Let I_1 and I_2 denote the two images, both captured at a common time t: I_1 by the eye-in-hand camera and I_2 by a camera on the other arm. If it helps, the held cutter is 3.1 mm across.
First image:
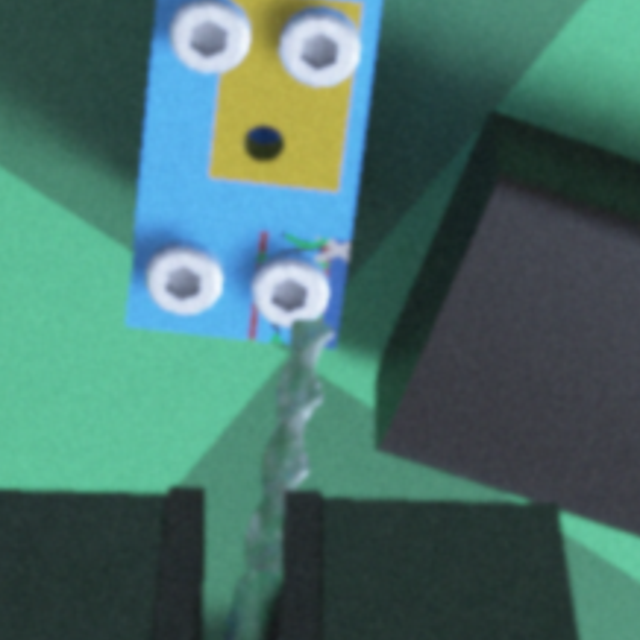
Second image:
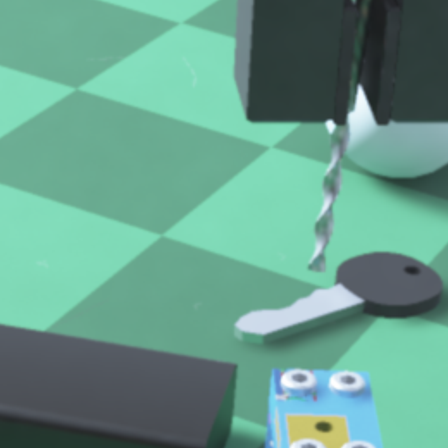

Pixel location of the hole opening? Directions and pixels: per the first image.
(263, 143)
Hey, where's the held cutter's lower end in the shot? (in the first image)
(312, 327)
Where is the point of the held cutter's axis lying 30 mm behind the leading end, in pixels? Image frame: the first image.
(256, 616)
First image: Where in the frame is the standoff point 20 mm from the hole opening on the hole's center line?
(251, 263)
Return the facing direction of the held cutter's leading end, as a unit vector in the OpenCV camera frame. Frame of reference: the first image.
[0.12, -0.44, 0.89]
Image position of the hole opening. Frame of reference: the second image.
(324, 426)
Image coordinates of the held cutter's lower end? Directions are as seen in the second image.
(316, 270)
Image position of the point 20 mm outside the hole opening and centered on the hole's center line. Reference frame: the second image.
(335, 327)
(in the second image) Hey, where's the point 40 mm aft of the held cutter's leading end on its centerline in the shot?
(359, 31)
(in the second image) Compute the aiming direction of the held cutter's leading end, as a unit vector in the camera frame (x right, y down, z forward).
[-0.18, 0.86, 0.47]
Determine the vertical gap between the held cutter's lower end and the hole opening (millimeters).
32 mm
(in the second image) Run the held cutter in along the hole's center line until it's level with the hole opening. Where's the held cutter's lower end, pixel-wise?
(298, 432)
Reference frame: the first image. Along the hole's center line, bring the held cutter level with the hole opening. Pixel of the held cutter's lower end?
(323, 127)
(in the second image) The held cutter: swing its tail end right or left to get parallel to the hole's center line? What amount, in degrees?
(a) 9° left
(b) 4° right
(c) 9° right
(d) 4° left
d
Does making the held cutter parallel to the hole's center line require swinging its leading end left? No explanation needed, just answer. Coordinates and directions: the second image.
no
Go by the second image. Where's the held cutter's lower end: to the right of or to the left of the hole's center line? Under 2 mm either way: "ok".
left
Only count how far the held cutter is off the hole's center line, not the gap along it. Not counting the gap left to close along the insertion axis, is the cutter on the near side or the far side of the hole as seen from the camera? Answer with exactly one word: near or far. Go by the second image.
near
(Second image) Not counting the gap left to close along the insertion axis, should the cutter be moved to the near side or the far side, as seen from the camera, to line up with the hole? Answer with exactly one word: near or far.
far
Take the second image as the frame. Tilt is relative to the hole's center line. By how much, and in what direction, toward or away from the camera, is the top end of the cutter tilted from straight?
5° away from the camera
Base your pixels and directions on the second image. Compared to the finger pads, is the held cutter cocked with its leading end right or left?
left
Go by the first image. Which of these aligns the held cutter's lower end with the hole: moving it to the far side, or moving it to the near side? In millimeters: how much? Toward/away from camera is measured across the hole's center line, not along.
far side, 2 mm
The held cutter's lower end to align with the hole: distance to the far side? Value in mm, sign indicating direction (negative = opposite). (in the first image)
2
